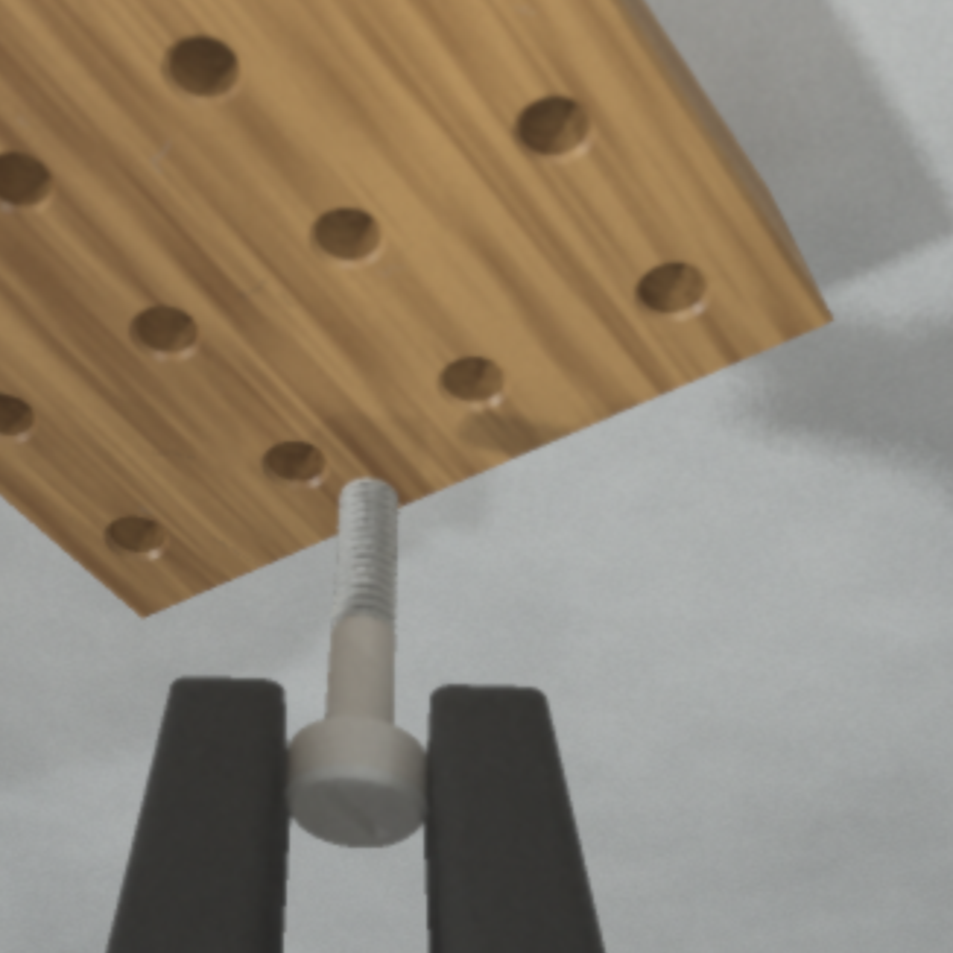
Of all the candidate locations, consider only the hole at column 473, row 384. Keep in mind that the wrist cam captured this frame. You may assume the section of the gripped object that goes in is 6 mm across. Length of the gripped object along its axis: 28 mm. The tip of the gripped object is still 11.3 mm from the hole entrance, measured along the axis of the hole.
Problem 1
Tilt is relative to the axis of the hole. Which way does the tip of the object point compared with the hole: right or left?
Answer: Right
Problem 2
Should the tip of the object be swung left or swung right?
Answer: It should be swung left.
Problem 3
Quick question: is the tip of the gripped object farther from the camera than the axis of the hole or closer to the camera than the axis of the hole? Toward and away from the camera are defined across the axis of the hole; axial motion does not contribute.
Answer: farther
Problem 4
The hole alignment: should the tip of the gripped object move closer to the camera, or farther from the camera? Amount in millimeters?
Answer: closer, 3.3 mm
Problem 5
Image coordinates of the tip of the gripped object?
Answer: (369, 496)
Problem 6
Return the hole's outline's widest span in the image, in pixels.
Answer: 62 px
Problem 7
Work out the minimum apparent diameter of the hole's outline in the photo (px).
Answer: 45 px
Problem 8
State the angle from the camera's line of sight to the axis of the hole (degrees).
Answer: 47°
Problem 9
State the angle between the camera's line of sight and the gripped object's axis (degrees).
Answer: 53°
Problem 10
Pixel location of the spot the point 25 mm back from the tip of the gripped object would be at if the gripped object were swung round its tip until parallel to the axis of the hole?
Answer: (366, 765)
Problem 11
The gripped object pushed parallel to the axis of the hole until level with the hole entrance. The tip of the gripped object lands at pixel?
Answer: (370, 407)
